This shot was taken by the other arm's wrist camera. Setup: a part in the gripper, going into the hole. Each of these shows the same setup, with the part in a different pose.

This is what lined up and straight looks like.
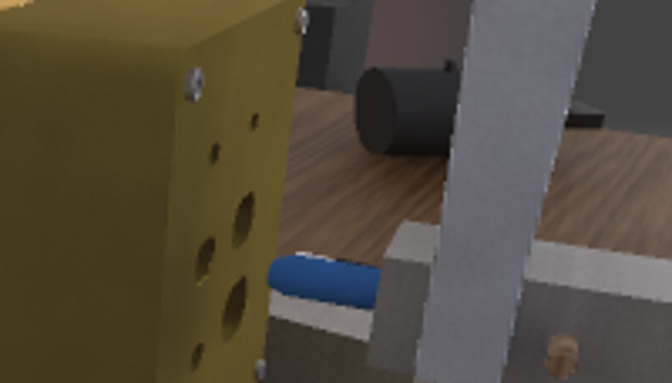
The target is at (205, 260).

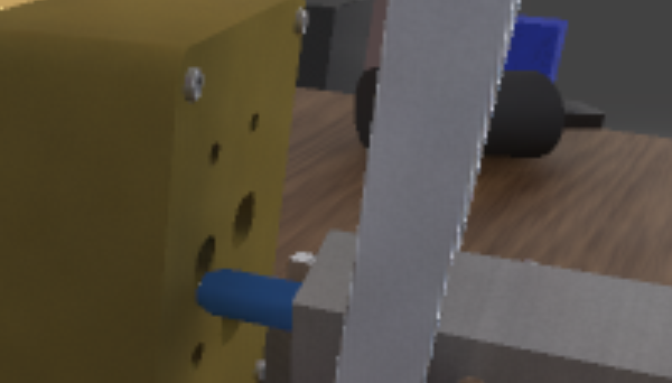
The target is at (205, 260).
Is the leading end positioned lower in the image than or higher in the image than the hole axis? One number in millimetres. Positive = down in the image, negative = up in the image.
4.7
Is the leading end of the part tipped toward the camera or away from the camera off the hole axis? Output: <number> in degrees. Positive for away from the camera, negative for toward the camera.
3
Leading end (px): (202, 288)
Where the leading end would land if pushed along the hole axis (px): (194, 286)

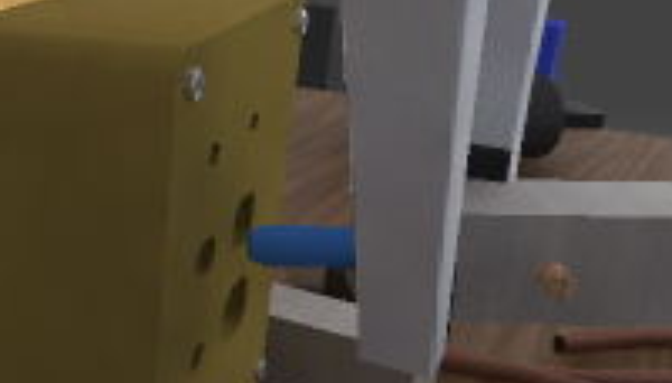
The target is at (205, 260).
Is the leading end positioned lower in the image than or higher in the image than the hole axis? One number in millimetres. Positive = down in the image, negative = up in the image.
-3.7
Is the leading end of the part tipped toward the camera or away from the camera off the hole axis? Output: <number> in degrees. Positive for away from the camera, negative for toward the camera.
-19
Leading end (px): (249, 245)
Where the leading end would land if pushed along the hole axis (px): (207, 238)

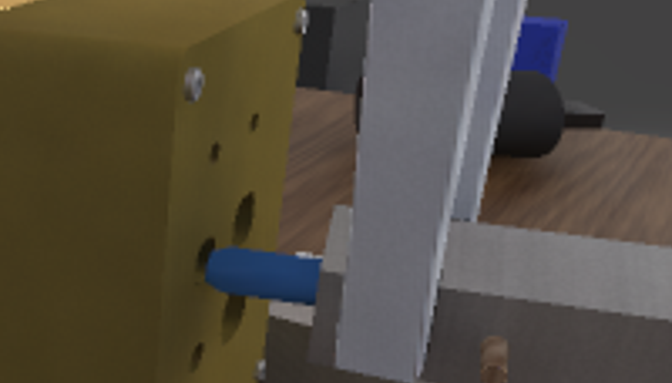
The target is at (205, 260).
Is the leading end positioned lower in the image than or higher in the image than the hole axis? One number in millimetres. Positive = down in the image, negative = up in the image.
1.0
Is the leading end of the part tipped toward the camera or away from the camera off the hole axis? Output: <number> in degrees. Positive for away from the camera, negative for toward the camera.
-7
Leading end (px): (209, 266)
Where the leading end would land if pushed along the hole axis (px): (199, 265)

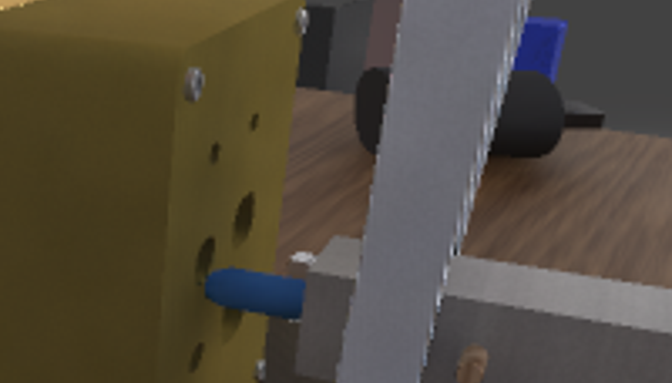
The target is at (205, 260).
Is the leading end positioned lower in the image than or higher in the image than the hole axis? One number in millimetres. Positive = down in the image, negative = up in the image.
3.9
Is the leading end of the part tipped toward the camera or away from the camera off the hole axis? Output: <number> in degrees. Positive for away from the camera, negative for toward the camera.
1
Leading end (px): (210, 283)
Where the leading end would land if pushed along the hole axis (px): (209, 283)

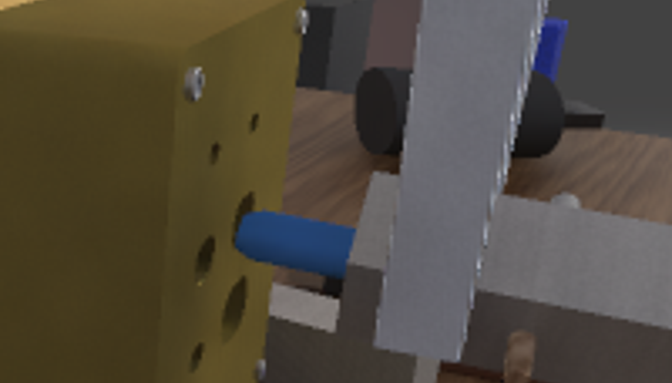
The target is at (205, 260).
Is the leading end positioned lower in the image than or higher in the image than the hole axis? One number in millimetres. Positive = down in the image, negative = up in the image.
-5.7
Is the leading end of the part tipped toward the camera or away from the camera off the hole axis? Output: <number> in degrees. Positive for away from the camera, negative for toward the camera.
-5
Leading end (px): (240, 231)
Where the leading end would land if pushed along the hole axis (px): (204, 225)

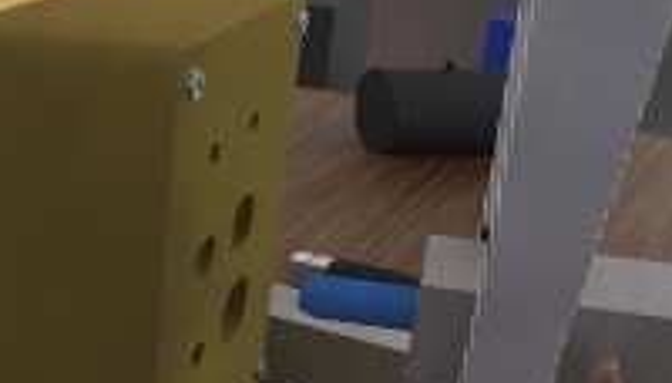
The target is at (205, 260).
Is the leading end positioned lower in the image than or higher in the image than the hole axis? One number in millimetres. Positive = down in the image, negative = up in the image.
2.8
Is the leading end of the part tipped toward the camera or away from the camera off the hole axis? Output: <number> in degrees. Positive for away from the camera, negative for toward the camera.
-5
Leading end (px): (300, 293)
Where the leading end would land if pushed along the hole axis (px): (202, 276)

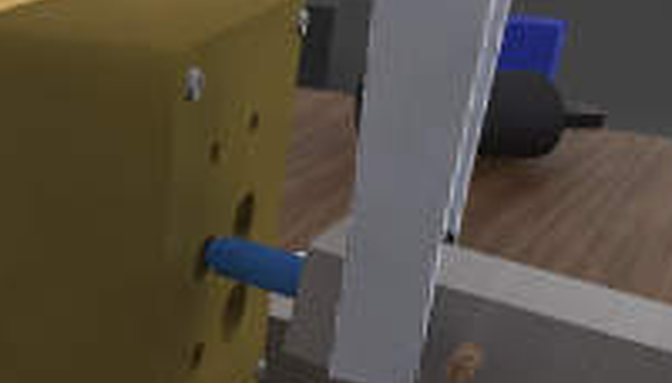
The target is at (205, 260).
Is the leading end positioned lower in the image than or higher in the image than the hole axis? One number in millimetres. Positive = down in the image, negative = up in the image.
-1.7
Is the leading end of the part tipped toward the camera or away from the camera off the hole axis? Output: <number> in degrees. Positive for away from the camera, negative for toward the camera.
5
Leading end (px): (212, 251)
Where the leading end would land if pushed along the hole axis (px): (205, 250)
